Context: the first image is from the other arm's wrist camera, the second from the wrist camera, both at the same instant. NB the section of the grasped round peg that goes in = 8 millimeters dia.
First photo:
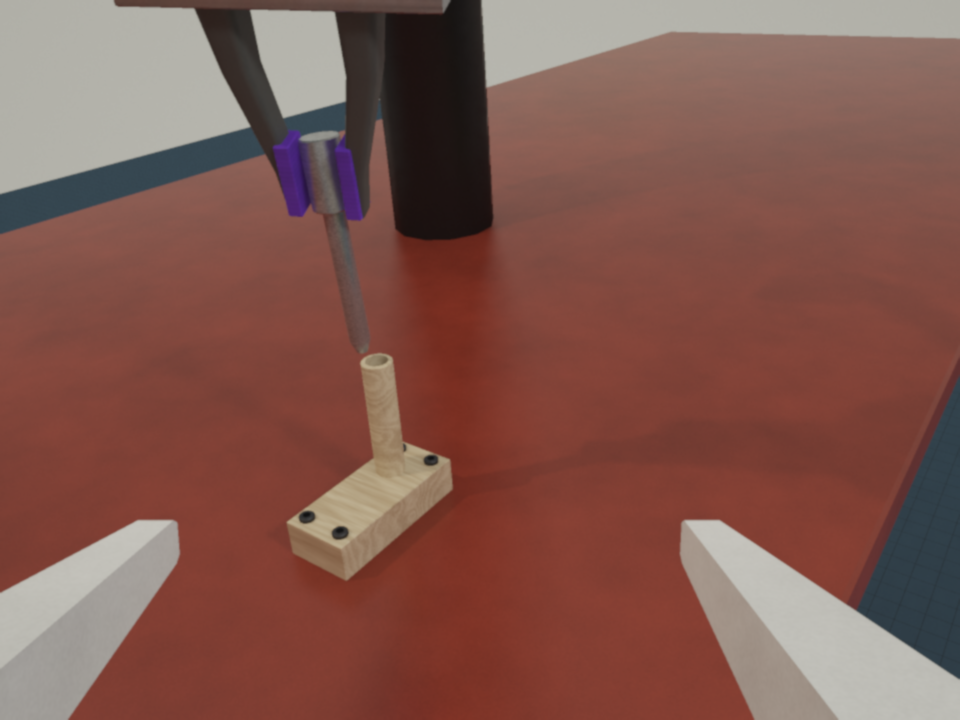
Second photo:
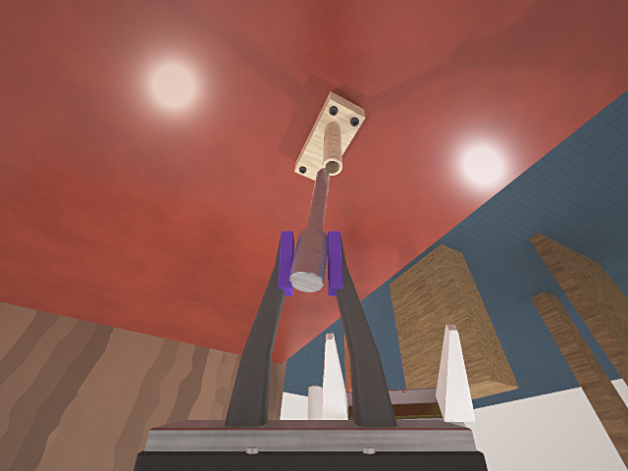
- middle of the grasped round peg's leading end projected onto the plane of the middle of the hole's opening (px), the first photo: (363, 360)
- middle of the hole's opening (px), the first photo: (376, 360)
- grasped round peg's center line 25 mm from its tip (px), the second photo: (319, 196)

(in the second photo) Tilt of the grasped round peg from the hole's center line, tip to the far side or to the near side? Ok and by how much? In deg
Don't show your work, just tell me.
0.0°

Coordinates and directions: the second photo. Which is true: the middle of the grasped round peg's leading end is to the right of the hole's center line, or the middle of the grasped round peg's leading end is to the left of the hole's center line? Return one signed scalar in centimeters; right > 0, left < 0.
-0.5

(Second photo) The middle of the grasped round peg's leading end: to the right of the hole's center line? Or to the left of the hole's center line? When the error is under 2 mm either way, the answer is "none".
left
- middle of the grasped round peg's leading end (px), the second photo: (323, 170)
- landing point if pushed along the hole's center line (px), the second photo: (324, 167)
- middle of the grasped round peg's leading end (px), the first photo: (362, 350)
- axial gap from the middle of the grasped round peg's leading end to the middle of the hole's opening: 0.4 cm
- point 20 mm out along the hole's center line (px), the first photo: (370, 312)
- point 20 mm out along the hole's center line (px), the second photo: (332, 187)

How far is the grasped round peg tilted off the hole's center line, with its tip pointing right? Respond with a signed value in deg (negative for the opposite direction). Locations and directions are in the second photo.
3.5

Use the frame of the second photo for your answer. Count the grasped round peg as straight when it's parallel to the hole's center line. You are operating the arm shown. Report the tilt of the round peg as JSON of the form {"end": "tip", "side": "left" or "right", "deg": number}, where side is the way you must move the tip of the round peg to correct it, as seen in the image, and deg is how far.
{"end": "tip", "side": "left", "deg": 3.5}
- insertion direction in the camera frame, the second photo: [0.06, -0.73, 0.68]

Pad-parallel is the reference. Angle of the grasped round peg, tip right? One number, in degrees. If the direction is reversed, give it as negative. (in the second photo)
6.9
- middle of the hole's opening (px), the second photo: (332, 167)
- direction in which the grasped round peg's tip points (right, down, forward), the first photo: [0.12, 0.88, 0.46]
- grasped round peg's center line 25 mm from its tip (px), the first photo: (349, 289)

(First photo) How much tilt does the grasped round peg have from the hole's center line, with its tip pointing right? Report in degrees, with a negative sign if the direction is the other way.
3.3

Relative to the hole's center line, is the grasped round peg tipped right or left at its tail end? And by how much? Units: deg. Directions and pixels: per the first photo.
3.3° left

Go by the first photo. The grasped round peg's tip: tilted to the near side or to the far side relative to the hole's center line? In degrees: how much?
1.2° to the near side

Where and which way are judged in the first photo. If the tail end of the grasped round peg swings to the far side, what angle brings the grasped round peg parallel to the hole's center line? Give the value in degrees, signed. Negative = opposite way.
-1.2
